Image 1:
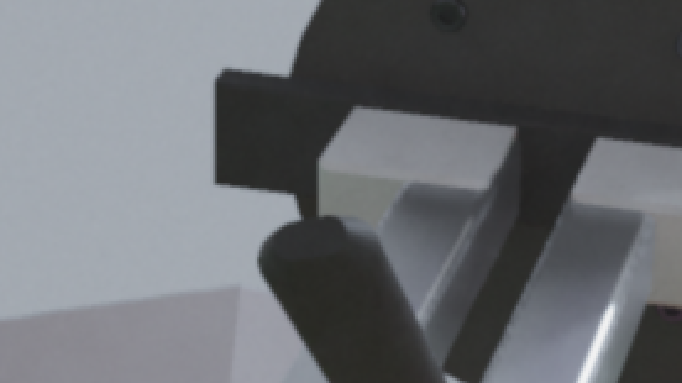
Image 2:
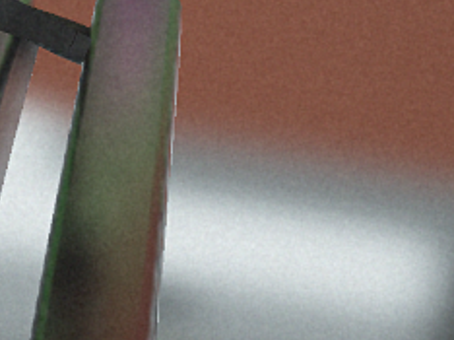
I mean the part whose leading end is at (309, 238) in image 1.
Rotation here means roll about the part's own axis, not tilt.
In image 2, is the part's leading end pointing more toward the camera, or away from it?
away
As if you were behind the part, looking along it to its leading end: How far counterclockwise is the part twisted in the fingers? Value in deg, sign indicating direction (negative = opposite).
-19
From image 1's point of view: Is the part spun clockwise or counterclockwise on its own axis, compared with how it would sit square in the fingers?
counterclockwise
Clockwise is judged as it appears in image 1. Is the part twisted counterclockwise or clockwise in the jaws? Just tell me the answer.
counterclockwise
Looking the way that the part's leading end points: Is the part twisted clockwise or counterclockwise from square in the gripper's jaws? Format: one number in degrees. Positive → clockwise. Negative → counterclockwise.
+19
